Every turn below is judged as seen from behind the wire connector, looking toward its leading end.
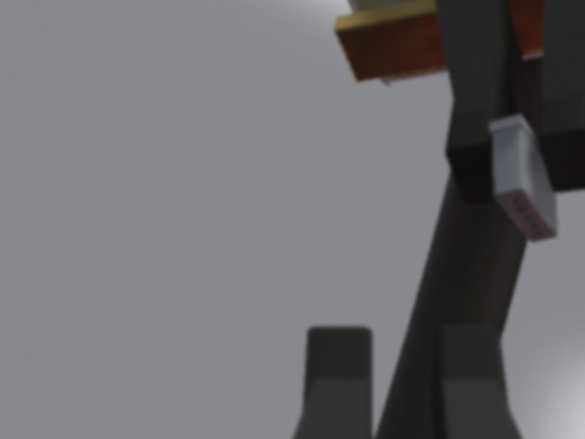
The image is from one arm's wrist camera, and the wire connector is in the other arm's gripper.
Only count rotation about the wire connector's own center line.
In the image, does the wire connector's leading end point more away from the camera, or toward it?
toward
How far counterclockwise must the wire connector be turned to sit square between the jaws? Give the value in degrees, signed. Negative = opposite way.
8
